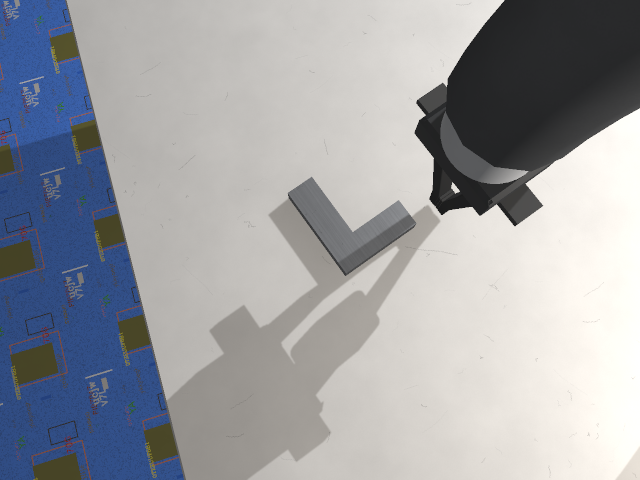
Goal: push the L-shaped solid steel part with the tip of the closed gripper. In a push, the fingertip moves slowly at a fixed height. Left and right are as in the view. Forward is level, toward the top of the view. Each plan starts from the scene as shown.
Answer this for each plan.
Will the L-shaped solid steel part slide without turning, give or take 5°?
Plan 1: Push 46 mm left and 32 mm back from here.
No.
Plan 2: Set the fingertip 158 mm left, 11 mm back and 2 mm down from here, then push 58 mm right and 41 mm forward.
No.
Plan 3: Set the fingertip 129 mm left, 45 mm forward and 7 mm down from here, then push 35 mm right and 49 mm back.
Yes.
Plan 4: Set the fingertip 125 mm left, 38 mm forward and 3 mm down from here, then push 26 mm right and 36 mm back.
Yes.
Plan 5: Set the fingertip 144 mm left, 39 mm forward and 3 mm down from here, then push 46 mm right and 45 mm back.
Yes.
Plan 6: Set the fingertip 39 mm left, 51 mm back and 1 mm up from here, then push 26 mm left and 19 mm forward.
Yes.
